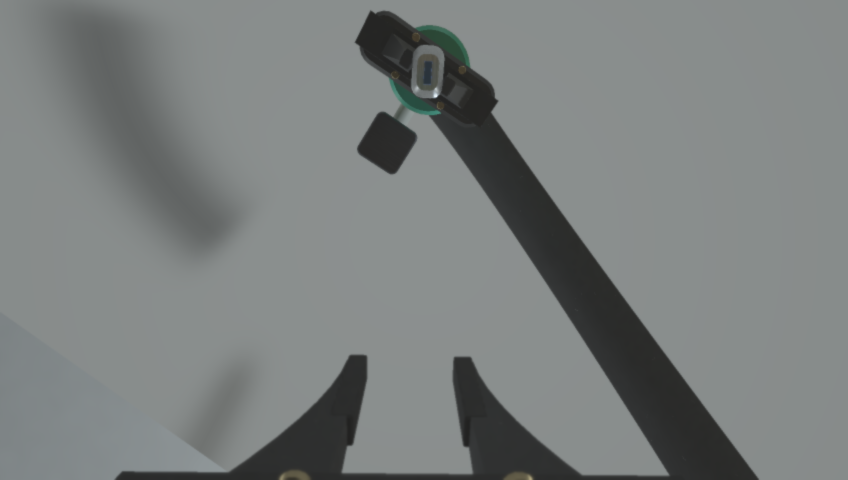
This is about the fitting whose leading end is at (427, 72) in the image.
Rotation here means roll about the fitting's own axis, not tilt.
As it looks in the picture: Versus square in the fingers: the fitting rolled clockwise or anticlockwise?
Anticlockwise
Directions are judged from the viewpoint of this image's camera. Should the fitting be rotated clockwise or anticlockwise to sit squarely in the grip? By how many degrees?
Clockwise, 29°
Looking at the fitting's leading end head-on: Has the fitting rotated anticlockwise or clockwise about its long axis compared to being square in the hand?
Anticlockwise
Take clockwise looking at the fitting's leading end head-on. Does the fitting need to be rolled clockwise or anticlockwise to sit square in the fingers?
Clockwise
